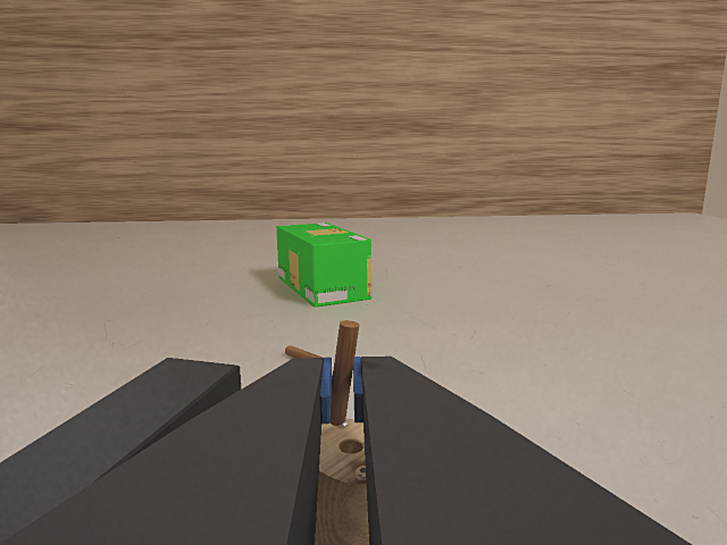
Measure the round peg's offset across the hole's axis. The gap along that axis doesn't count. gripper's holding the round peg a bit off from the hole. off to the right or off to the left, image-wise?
to the left
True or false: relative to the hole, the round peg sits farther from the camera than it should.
False
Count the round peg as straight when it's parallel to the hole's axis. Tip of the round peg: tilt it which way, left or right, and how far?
8° to the right
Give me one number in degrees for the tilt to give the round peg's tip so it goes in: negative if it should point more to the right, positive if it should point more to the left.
-8°
